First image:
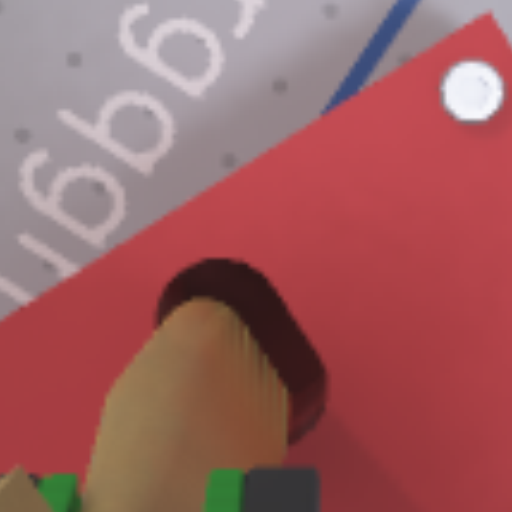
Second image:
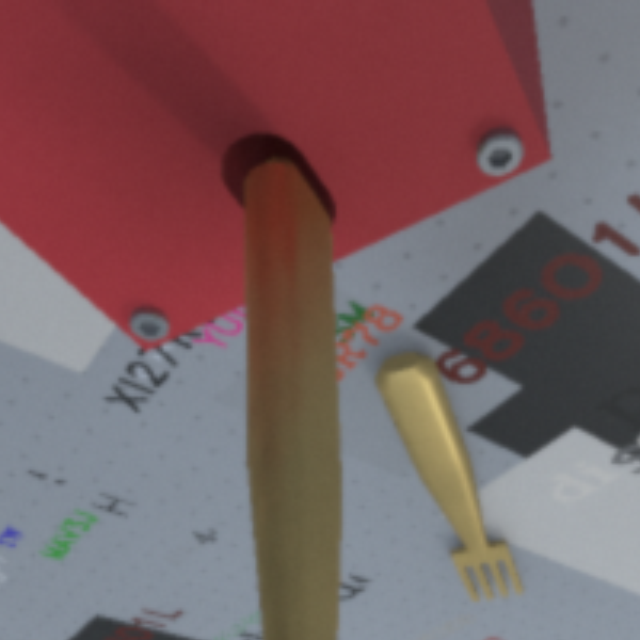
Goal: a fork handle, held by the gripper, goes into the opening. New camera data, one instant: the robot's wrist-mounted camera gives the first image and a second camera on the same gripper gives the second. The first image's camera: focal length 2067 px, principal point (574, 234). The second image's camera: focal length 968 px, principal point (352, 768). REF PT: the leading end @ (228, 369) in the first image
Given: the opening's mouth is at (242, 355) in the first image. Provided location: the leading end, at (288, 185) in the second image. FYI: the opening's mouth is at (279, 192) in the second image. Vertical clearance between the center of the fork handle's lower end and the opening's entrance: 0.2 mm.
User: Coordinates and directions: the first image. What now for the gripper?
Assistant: It's lined up and straight, so slide it straight in.
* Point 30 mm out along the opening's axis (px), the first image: (223, 402)
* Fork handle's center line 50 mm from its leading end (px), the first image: (185, 468)
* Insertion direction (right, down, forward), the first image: [-0.11, -0.07, 0.99]
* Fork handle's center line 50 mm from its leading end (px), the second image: (297, 504)
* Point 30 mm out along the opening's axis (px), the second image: (283, 374)
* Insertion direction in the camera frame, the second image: [-0.04, -0.96, 0.28]
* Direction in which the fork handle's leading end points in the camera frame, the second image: [-0.04, -0.96, 0.29]
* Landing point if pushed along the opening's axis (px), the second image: (288, 184)
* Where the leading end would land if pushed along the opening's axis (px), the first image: (228, 369)
